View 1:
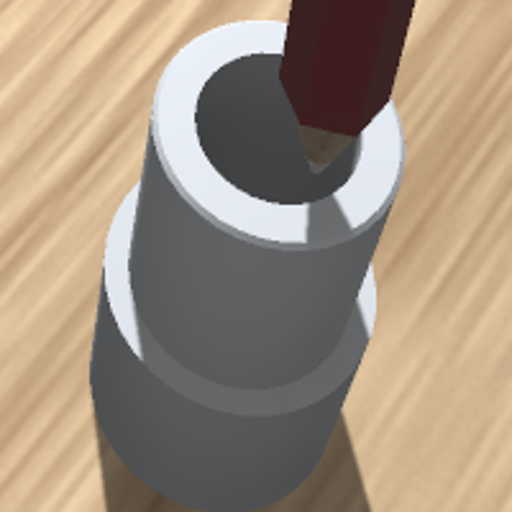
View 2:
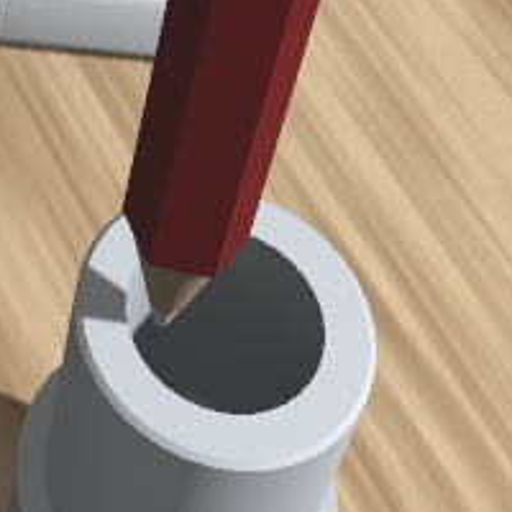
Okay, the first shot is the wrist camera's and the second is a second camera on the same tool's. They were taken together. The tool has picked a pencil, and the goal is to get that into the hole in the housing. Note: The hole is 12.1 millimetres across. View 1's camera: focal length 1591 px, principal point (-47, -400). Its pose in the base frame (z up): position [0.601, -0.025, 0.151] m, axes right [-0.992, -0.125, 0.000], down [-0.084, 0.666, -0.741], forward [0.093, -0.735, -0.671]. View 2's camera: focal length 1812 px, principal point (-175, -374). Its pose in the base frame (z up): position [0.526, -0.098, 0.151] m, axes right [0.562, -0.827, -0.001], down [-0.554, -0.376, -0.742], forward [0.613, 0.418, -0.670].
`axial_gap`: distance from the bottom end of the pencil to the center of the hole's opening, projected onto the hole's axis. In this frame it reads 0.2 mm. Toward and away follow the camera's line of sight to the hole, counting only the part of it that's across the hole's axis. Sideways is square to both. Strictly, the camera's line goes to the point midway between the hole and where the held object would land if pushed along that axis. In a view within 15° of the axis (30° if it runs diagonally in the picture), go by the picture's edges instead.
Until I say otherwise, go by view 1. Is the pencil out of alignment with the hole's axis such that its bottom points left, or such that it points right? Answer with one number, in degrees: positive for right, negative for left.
2.3
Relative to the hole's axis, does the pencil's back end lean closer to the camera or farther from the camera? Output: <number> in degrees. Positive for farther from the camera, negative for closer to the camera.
-1.1
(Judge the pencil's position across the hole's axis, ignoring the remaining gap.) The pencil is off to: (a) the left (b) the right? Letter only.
b
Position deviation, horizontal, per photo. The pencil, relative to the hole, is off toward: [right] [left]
Right
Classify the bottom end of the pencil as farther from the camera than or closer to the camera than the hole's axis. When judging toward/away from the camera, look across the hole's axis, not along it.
Closer
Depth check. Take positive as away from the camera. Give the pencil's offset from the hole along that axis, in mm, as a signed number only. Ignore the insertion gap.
-2.3
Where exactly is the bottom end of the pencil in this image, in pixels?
(316, 169)
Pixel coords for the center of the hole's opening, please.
(278, 126)
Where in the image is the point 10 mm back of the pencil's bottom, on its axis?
(332, 94)
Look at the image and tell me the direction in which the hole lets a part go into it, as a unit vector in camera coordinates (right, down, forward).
[0.00, 0.74, 0.67]
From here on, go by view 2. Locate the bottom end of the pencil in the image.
(160, 321)
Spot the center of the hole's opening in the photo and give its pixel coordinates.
(224, 317)
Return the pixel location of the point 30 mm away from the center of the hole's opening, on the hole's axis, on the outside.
(312, 26)
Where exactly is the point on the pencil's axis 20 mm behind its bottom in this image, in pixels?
(209, 127)
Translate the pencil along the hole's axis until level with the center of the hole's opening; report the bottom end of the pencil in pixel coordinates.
(159, 322)
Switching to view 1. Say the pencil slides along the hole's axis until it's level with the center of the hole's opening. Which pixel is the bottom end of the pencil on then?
(315, 170)
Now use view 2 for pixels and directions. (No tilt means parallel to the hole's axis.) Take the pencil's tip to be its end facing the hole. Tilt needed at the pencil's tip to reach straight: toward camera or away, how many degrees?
Away, 2.6°
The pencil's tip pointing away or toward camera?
toward
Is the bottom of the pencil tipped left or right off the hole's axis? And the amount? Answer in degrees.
0.1° left
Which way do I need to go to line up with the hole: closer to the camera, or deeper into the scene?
Deeper into the scene.
